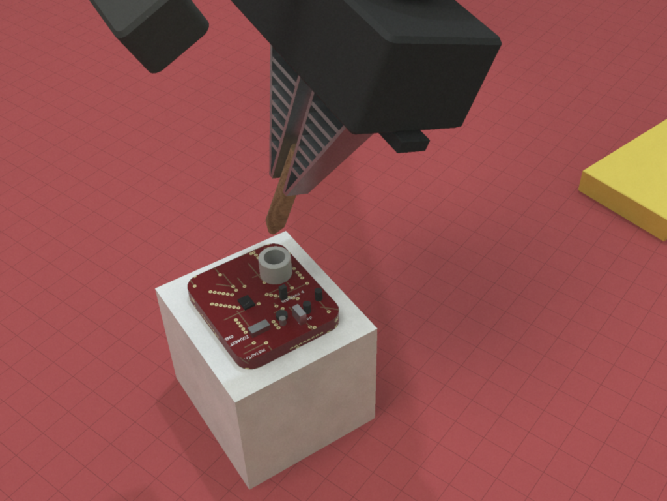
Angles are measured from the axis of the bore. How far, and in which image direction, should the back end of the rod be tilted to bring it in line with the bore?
20° to the left
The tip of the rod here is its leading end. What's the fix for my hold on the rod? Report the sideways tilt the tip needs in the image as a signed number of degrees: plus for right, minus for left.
20°
